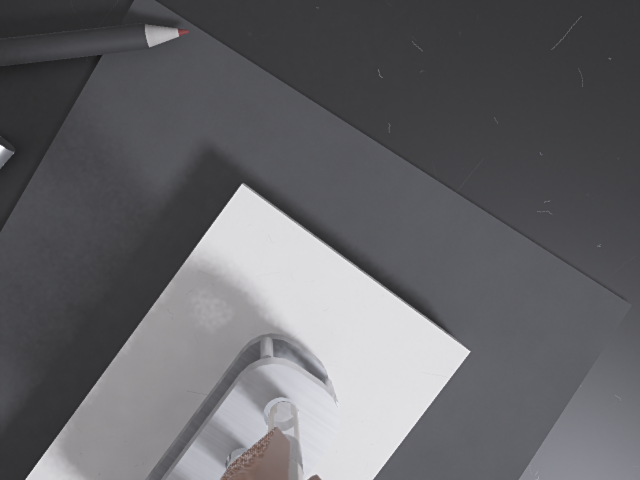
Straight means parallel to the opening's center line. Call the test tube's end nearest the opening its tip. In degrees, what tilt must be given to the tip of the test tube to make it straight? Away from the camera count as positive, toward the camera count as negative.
-6°
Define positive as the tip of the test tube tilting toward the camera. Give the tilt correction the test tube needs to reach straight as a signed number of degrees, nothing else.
6
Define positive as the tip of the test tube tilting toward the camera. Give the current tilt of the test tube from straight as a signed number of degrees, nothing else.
-6
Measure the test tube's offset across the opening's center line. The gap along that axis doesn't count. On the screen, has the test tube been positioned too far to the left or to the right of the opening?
It has been positioned too far to the right.
